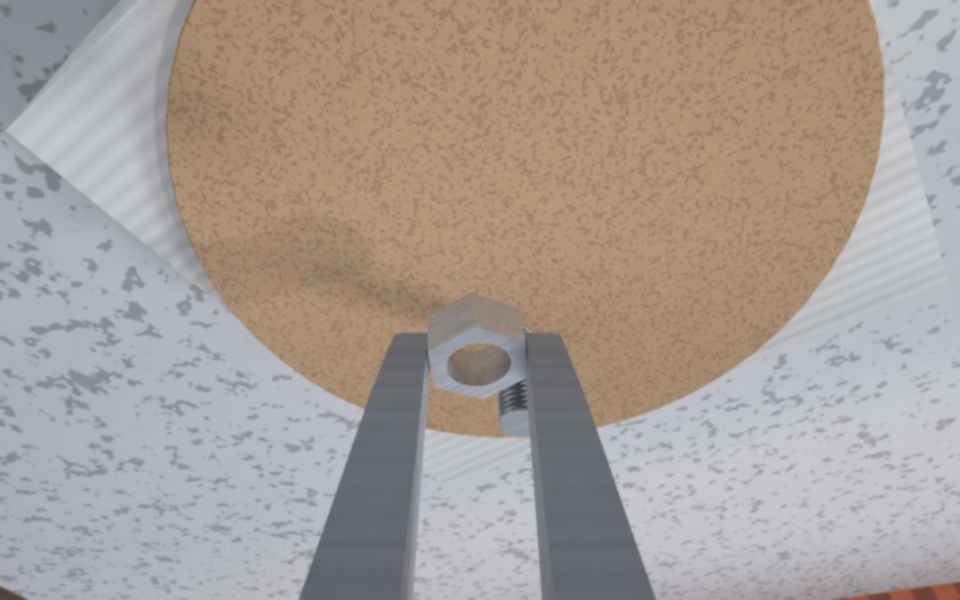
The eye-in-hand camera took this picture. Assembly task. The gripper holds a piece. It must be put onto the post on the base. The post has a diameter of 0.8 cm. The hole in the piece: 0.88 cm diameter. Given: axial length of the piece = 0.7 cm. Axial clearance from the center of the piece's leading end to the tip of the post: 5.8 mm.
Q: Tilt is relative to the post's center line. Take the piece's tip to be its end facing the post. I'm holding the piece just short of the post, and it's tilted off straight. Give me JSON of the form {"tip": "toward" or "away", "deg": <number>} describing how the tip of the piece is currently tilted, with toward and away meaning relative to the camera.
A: {"tip": "toward", "deg": 3.6}

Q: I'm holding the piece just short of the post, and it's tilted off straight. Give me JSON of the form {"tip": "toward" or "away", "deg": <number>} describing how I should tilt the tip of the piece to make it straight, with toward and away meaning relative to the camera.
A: {"tip": "away", "deg": 3.6}

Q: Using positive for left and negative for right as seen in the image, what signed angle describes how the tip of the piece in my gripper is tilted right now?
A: 4.1°

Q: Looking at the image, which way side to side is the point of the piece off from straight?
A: Left

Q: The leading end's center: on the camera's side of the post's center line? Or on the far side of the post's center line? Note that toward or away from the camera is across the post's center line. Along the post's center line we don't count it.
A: camera's side

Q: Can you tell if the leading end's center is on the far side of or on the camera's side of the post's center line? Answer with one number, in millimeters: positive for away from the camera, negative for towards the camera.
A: -28.4

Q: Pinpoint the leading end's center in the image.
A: (475, 329)

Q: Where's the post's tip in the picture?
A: (520, 424)

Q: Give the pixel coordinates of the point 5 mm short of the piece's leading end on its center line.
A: (477, 355)

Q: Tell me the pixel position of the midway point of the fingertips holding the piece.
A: (477, 345)

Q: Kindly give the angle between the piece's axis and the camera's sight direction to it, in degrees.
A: 45.4°

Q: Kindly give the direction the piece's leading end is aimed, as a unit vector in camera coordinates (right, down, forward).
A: [-0.07, -0.67, 0.74]

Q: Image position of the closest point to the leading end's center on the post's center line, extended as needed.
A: (522, 451)

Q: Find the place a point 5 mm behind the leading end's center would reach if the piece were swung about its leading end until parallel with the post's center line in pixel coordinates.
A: (474, 353)

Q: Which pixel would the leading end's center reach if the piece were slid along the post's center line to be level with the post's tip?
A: (475, 303)
